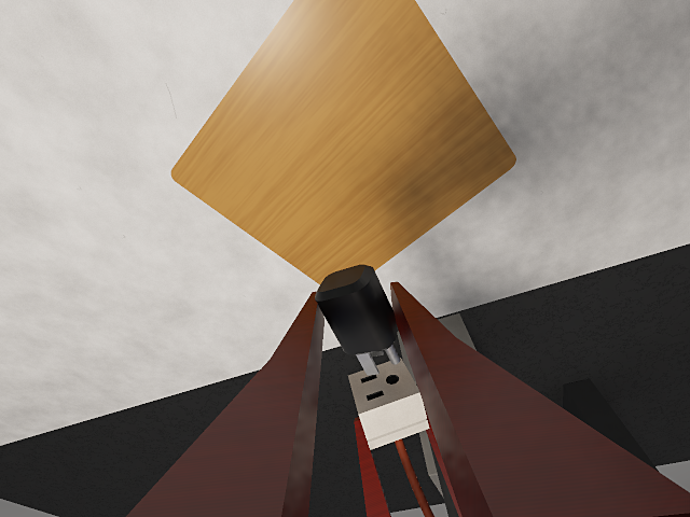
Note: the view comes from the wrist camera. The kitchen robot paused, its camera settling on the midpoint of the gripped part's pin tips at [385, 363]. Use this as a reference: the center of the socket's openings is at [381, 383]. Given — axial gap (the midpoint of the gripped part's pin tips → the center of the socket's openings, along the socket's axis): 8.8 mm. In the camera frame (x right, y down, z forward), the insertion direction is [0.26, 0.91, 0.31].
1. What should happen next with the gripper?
Swing the gripped part's tail end 9.6° right, pivoting on its tip. Roll it 27.5° counterclockwise, as seen from its tail end. Shift the gripped part 5 mm left and 3 mm toward the camera. Then push it straight in.
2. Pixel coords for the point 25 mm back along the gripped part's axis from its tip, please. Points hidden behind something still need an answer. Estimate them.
[365, 324]
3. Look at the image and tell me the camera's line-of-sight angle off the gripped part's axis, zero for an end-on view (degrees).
51.6
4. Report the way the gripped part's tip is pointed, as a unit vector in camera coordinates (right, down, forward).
[0.42, 0.85, 0.32]
